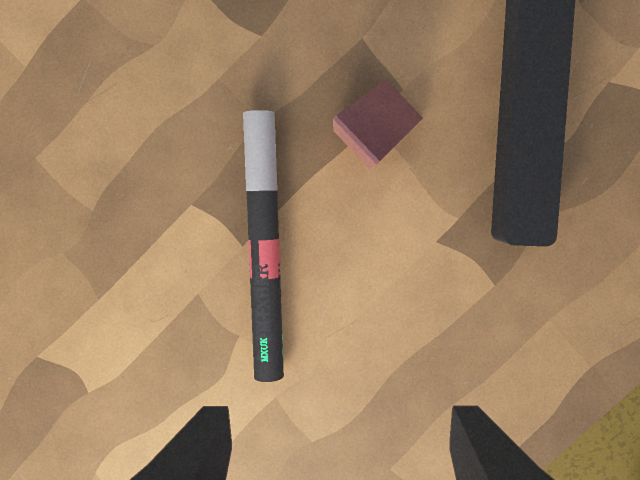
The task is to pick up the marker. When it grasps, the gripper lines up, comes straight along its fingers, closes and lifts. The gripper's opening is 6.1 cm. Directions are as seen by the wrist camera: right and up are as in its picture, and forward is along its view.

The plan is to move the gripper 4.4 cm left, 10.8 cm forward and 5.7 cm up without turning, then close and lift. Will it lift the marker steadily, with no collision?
No.

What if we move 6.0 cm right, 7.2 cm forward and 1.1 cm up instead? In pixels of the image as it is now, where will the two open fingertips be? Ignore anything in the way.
(403, 337) and (550, 337)

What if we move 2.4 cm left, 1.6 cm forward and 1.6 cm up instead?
(162, 356) and (358, 355)

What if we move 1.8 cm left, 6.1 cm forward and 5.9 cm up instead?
(210, 223) and (364, 221)

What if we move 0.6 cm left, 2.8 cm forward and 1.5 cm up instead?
(227, 352) and (410, 351)
